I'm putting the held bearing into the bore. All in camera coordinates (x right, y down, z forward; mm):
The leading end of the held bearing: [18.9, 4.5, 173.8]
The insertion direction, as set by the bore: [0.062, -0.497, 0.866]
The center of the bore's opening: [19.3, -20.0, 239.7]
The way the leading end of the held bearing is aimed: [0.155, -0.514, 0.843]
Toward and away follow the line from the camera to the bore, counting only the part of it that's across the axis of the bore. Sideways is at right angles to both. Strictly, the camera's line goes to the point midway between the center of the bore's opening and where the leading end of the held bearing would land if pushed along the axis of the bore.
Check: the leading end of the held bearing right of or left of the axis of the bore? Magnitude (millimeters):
right, 4.8 mm

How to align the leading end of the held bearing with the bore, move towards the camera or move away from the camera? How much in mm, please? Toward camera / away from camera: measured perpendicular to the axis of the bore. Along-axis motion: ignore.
away, 11.2 mm

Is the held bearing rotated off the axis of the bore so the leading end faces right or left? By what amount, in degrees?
right, 5.5°

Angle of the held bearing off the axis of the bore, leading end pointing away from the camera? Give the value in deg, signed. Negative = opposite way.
-1.1
